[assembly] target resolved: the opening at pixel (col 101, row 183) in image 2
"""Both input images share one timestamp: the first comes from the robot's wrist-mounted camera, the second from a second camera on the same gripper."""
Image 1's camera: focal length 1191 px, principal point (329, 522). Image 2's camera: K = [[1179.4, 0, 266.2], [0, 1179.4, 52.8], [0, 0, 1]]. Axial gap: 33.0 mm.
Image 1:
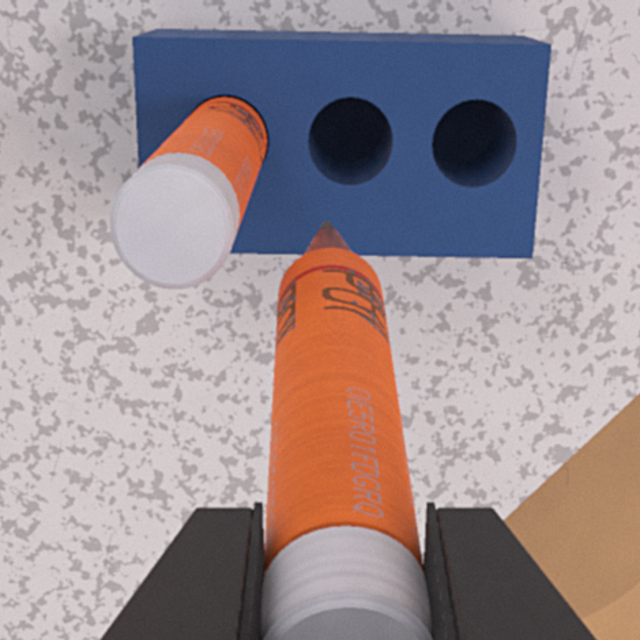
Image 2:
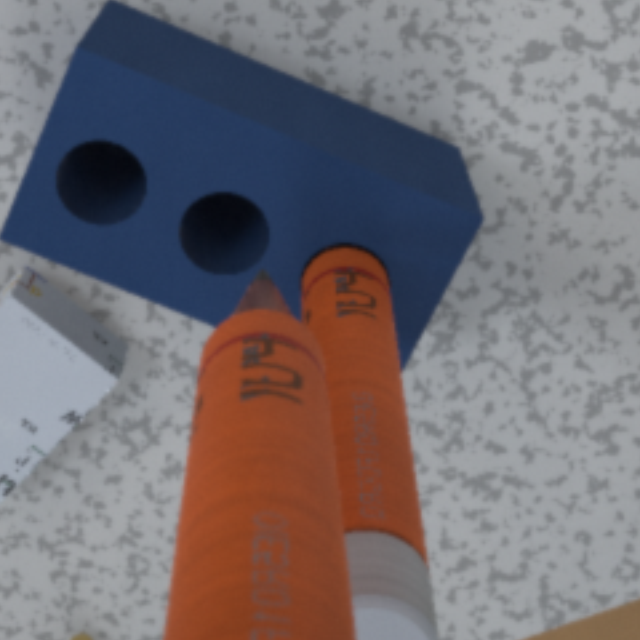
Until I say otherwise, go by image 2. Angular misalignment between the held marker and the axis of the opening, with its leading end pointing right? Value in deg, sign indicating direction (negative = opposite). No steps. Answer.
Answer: 0
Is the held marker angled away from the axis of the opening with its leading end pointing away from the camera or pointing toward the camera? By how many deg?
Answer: Away, 7°
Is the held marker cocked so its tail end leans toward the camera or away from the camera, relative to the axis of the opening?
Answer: Toward
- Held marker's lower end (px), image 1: (326, 225)
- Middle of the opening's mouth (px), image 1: (474, 143)
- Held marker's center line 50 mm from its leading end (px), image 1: (331, 330)
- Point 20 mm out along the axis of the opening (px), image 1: (485, 157)
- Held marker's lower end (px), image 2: (262, 274)
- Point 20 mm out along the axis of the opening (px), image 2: (82, 226)
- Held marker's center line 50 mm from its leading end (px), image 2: (261, 414)
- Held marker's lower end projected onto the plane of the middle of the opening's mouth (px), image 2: (268, 195)
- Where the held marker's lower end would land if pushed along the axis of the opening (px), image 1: (327, 195)
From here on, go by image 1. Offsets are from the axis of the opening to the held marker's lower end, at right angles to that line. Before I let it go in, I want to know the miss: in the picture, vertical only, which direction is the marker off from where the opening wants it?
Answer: Down
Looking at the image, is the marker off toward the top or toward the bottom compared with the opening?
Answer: It's off toward the bottom of the image.
